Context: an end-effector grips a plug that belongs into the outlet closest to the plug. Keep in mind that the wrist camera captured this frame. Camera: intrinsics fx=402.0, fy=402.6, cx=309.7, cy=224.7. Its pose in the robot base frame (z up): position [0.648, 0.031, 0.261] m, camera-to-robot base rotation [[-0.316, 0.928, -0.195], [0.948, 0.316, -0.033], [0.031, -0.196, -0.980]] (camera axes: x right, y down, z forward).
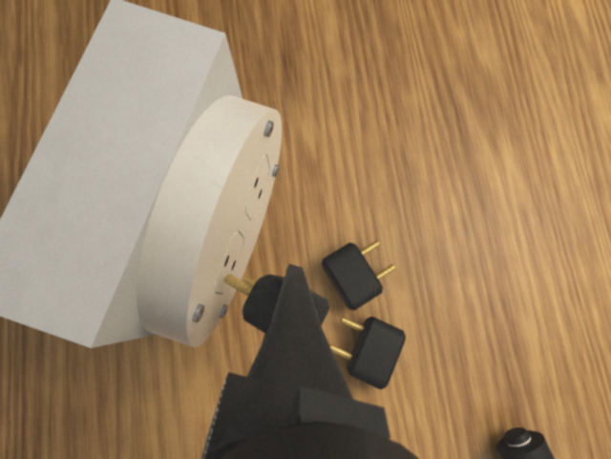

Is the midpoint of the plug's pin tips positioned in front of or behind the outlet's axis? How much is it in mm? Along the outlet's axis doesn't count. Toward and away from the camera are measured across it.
Hard to tell from this view: probably between 5 mm in front and 6 mm behind. I'd look again from closer, or from another side.

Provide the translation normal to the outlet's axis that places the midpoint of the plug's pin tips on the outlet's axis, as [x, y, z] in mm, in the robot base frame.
[-5.8, 0.0, -1.0]

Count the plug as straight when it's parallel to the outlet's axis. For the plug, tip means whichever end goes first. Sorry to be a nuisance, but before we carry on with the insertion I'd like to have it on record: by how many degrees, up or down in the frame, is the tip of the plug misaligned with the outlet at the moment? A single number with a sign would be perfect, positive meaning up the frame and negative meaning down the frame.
+10°

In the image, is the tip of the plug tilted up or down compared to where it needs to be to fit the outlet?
up

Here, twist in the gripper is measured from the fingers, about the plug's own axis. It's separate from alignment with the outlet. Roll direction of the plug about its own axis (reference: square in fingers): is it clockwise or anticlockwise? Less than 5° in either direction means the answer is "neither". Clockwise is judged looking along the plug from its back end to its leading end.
Clockwise

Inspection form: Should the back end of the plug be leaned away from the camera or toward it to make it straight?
The back end should be leaned 14° away from the camera.

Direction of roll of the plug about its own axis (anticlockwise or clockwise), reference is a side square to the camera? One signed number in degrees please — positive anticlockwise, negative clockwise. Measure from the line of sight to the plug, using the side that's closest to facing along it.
9

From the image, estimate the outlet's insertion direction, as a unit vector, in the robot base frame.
[0.00, -1.00, 0.00]

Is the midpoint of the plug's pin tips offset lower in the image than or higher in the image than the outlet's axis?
Lower

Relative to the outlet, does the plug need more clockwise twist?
Yes.

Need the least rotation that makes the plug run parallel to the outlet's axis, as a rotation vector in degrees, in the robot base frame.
[-14, 0, 10]
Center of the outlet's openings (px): [230, 263]
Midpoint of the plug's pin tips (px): [235, 278]
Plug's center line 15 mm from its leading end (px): [263, 294]
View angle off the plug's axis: 67°
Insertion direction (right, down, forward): [-0.95, -0.32, 0.03]
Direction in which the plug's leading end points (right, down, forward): [-0.86, -0.42, 0.30]
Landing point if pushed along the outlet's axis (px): [225, 275]
